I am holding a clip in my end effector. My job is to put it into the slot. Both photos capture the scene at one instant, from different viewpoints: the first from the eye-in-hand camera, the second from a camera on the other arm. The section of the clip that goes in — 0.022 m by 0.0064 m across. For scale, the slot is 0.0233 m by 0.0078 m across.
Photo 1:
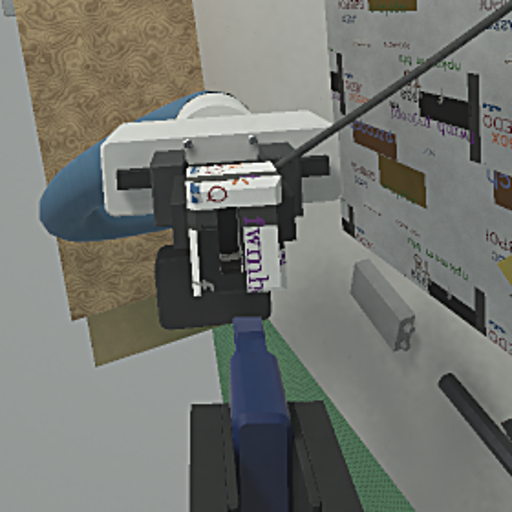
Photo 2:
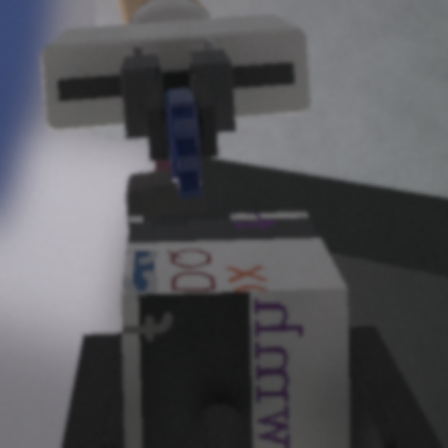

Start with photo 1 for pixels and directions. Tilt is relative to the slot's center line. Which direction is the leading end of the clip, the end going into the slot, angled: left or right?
right

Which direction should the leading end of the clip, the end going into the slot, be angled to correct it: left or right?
left

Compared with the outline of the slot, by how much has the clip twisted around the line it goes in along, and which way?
Clockwise, 3°.

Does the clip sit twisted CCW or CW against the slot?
It sits twisted 3° CW.

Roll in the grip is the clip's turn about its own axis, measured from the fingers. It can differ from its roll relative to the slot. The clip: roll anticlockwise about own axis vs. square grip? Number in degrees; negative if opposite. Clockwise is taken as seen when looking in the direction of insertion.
0

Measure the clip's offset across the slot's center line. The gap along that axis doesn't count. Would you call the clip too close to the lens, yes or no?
No
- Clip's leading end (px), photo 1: [248, 359]
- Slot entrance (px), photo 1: [230, 240]
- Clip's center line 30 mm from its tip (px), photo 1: [261, 472]
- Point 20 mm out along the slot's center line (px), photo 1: [234, 267]
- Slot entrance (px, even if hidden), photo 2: [205, 311]
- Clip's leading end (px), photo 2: [189, 164]
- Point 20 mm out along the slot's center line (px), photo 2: [198, 251]
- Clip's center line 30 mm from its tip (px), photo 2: [181, 129]
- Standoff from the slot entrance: 54.8 mm
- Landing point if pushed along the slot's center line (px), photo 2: [204, 281]
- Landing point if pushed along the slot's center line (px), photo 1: [230, 257]

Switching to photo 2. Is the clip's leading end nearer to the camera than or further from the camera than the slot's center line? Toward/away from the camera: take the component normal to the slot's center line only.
Nearer
